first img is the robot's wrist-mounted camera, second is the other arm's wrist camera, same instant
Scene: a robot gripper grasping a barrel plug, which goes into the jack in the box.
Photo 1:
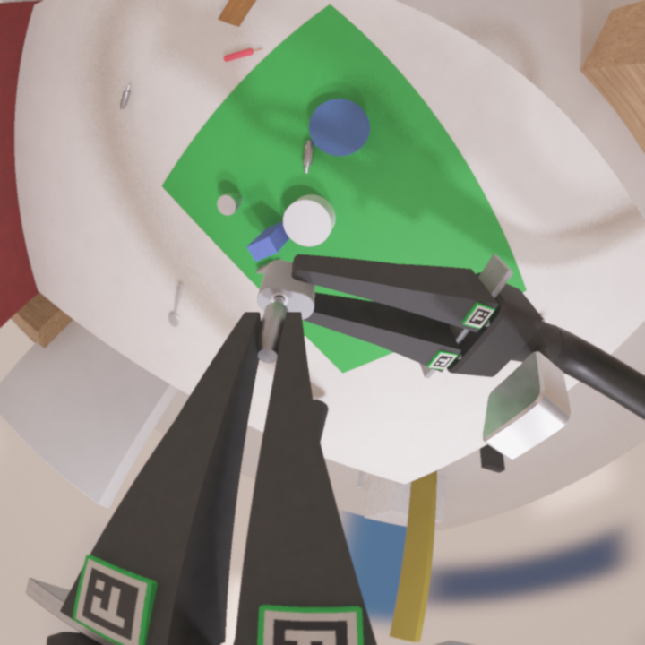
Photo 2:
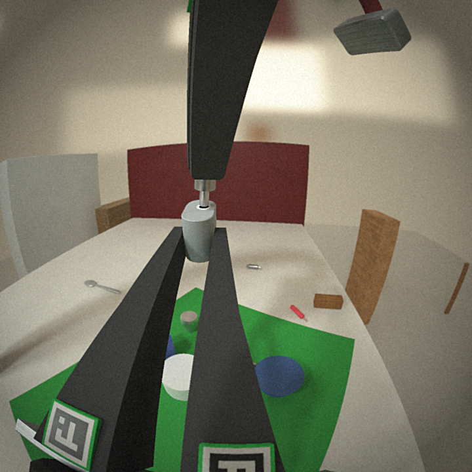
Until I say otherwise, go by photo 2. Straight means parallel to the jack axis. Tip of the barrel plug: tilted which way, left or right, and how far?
5° to the left

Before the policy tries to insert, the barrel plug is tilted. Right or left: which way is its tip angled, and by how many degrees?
Left, 5 degrees
